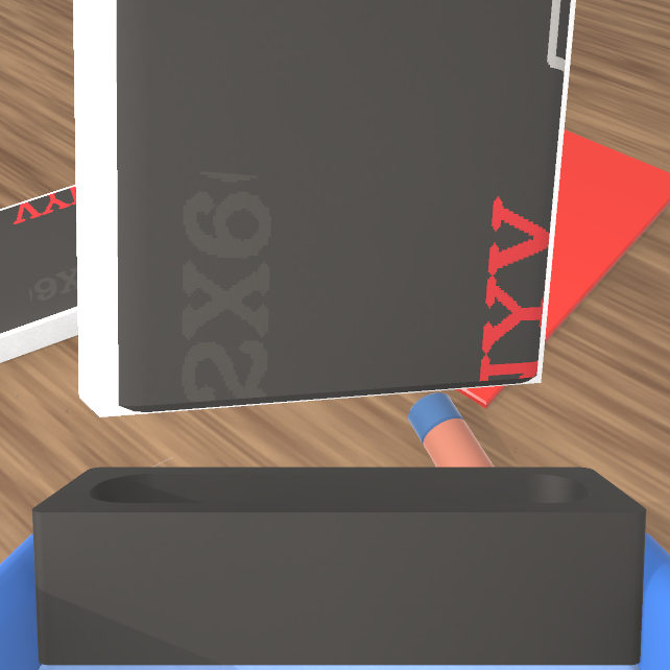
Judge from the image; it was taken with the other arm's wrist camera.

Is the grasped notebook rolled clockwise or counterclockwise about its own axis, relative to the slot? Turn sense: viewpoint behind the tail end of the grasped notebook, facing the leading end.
counterclockwise

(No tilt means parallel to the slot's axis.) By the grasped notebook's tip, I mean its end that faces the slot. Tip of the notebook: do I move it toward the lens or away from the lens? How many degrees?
Toward the lens, 4°

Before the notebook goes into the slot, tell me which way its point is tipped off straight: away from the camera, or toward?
Away

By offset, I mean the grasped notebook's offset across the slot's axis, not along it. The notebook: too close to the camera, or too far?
Too close

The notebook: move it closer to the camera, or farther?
Farther

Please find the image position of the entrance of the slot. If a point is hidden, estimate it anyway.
(339, 487)

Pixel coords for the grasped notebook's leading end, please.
(338, 388)

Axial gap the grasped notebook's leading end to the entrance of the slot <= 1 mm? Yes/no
no

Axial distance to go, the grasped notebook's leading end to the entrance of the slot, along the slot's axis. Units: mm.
14 mm

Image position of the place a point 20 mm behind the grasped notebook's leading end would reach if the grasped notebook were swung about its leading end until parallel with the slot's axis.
(338, 234)

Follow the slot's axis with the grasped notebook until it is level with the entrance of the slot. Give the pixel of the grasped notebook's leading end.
(338, 493)
